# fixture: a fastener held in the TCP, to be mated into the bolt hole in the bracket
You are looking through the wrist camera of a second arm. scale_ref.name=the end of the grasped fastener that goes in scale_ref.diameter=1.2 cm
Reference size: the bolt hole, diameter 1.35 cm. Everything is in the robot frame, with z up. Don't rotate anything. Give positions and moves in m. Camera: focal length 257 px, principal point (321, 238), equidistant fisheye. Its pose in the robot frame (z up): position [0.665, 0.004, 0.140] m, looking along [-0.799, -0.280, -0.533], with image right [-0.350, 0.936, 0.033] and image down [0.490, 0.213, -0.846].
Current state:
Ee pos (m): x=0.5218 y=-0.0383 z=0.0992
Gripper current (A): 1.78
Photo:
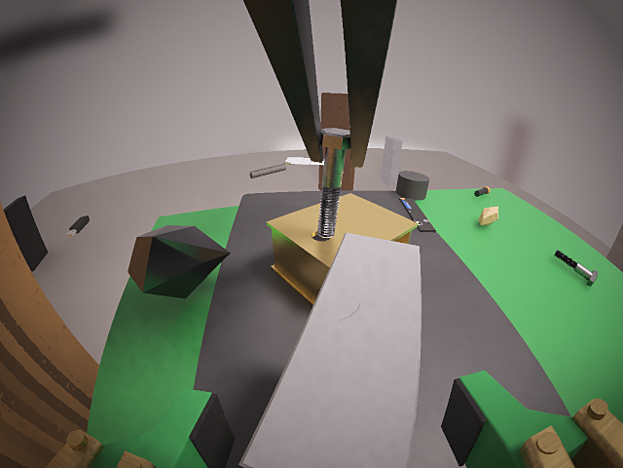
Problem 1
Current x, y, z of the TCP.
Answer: x=0.5218 y=-0.0383 z=0.0992
